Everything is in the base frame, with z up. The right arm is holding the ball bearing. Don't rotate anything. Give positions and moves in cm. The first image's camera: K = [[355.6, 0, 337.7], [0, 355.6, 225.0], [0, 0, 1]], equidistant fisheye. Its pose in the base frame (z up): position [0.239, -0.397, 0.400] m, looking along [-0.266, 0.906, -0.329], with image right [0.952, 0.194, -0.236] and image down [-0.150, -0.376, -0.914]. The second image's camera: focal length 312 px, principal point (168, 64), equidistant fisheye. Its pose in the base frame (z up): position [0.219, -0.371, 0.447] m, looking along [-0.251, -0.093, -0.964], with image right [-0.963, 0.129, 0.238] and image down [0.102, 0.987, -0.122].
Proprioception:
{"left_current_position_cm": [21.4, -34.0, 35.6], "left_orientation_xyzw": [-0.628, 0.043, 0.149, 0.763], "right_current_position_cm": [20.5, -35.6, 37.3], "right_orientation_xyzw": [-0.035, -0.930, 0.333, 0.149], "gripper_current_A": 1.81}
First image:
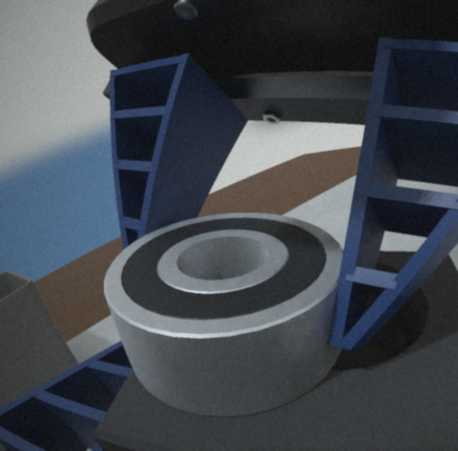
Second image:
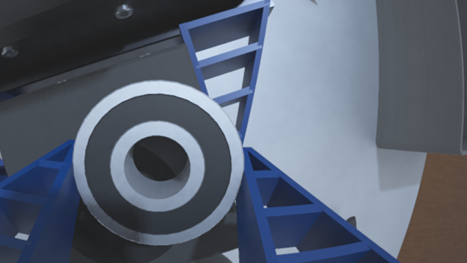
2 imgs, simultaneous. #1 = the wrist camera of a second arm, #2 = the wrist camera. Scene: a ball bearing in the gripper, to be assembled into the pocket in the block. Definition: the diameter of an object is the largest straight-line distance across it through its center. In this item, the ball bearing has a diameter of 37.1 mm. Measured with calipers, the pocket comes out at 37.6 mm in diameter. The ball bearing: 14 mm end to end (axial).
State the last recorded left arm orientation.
[-0.628, 0.043, 0.149, 0.763]
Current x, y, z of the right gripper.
[20.5, -35.6, 37.3]
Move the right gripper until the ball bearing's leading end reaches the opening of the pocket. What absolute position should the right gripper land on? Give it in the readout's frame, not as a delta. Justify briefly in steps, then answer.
Now at [20.5, -35.6, 37.3]
Move by [1.3, 1.4, -0.4]
x: 20.5 + 1.3 = 21.8
y: -35.6 + 1.4 = -34.2
z: 37.3 - 0.4 = 36.9
Answer: [21.8, -34.2, 36.9]
